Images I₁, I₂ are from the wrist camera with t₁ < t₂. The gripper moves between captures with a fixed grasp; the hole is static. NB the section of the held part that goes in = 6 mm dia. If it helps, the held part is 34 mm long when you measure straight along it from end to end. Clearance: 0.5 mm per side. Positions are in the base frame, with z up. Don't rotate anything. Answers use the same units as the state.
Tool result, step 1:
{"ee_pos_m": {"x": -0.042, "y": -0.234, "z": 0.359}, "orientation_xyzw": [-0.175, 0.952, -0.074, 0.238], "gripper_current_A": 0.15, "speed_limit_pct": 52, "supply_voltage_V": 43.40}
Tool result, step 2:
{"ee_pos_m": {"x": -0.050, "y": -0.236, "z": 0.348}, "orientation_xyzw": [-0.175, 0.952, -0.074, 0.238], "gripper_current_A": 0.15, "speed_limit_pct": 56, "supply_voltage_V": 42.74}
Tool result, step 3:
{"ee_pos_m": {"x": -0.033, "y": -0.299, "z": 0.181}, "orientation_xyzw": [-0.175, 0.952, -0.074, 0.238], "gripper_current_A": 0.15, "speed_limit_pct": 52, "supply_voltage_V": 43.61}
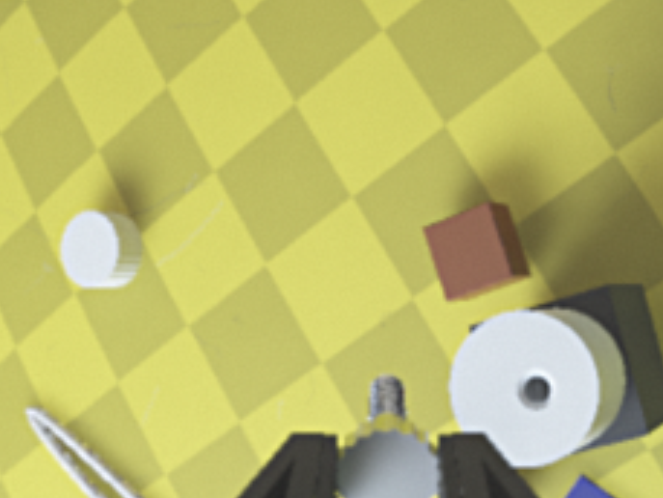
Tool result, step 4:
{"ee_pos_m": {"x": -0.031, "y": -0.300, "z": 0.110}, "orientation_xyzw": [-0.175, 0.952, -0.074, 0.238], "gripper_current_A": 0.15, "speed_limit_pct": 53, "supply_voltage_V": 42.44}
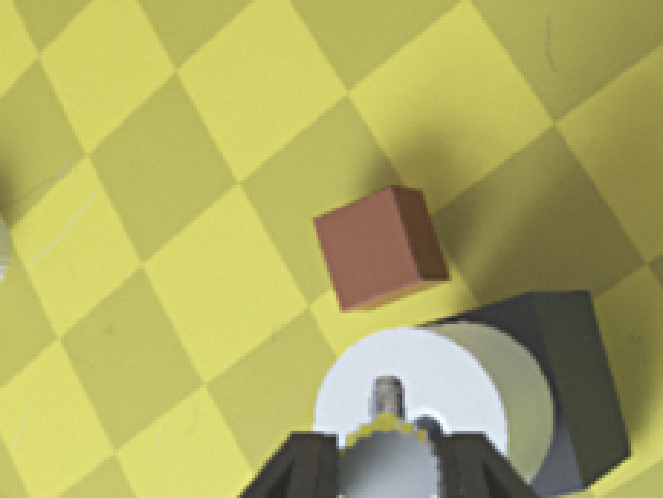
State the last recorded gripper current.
0.15 A
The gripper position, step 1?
{"x": -0.042, "y": -0.234, "z": 0.359}
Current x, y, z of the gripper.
{"x": -0.031, "y": -0.300, "z": 0.110}
